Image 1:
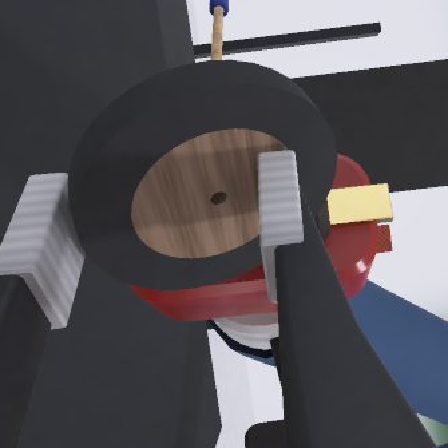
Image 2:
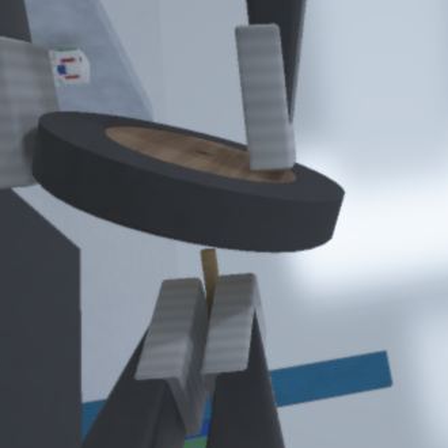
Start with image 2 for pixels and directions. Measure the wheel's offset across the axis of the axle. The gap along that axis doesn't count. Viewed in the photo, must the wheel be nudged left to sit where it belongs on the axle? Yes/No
No
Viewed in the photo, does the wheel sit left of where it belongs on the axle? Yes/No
Yes
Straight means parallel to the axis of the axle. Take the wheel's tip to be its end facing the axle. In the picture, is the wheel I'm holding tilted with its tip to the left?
Yes
